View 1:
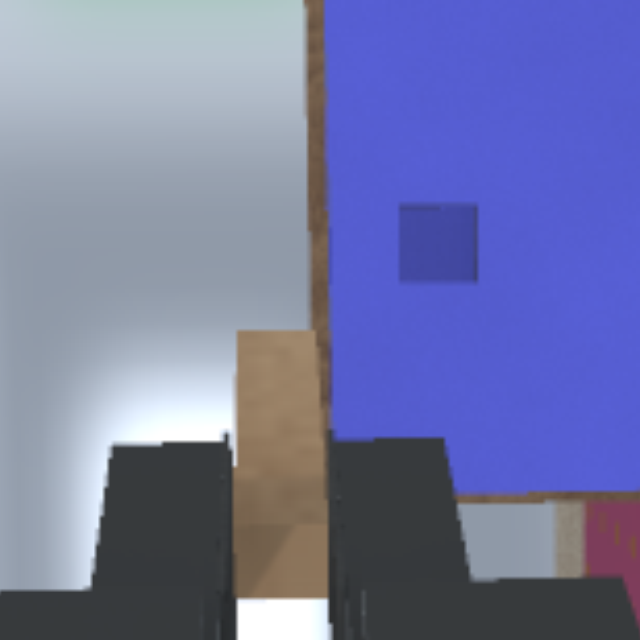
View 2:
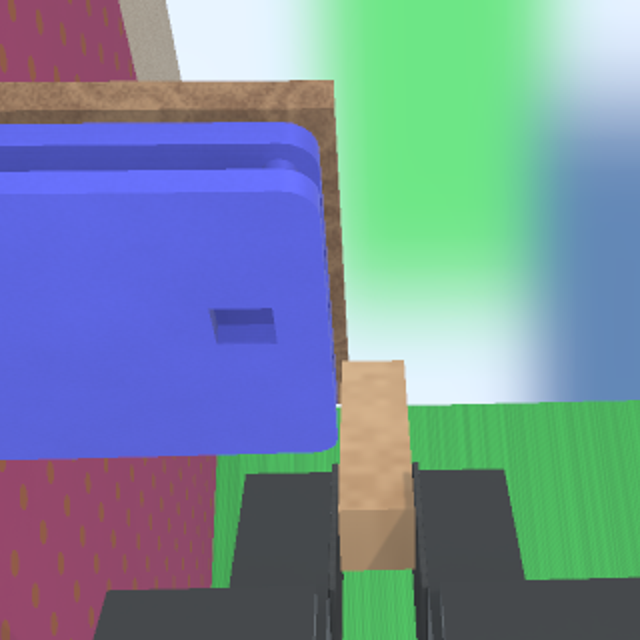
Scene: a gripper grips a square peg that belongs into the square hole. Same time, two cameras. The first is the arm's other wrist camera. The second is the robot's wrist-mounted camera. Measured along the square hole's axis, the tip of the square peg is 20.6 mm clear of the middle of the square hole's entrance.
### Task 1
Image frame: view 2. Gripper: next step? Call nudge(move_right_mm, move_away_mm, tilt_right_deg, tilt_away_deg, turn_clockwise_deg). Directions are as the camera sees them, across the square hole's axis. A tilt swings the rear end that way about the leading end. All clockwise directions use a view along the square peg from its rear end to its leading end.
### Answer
nudge(-18.9, 15.9, 2, 30, 0)
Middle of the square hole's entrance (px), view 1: [438, 243]
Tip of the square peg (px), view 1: [277, 364]
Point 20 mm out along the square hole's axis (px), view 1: [456, 227]
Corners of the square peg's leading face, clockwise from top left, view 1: [236, 331], [315, 329], [316, 397], [239, 398]
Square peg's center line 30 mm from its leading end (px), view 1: [280, 524]
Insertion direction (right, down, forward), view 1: [-0.05, -0.10, 0.99]
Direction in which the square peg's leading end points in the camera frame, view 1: [-0.06, -0.59, 0.81]
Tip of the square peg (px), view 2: [373, 388]
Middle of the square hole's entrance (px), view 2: [243, 326]
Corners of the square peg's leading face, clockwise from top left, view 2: [342, 361], [404, 360], [404, 414], [344, 415]
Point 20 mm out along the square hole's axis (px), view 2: [241, 439]
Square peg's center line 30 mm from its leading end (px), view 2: [376, 511]
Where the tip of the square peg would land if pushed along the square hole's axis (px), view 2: [369, 266]
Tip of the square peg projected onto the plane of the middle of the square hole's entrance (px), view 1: [278, 366]
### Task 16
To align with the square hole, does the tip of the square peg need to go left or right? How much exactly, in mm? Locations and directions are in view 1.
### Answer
Right, 19.6 mm
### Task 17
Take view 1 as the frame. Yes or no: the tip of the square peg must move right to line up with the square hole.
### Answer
Yes
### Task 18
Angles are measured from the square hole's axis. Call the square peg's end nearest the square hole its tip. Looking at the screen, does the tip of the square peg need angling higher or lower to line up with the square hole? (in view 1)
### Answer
Lower
